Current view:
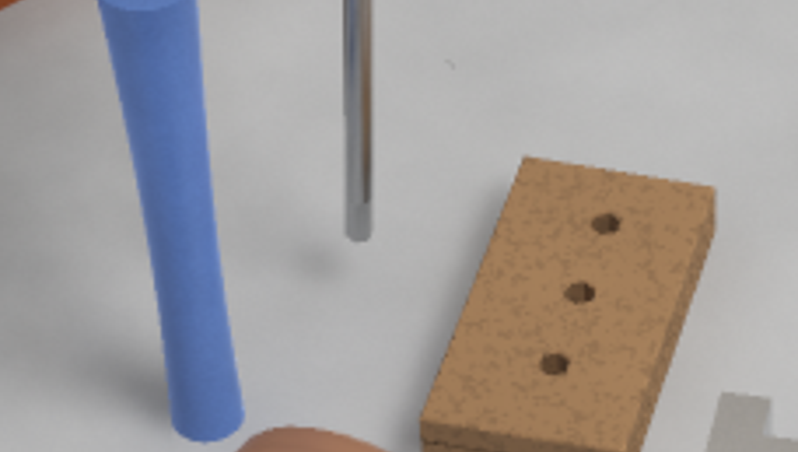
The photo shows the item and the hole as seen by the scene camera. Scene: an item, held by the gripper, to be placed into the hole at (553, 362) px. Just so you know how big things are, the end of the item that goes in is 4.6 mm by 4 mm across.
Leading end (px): (359, 234)
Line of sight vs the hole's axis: 44.1 degrees
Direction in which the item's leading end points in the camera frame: [-0.13, 0.62, 0.78]
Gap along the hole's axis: 1.3 mm
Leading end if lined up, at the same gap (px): (553, 357)
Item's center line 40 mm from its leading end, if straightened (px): (341, 49)
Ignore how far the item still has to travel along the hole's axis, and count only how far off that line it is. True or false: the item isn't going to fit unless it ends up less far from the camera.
True
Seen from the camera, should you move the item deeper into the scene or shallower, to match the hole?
Shallower
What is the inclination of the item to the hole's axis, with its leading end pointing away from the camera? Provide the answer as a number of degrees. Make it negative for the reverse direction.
5.9
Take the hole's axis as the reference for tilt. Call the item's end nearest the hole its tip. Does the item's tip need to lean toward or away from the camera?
It needs to lean toward the camera.
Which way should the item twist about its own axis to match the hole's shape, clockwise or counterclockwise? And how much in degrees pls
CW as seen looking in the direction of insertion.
Can't tell exactly from this view: somewhere between 23.0 degrees clockwise and 17.0 degrees counterclockwise. A closer look or another angle would help.
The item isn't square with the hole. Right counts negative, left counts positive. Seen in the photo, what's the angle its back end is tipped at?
-3.5°
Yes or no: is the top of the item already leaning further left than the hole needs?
no
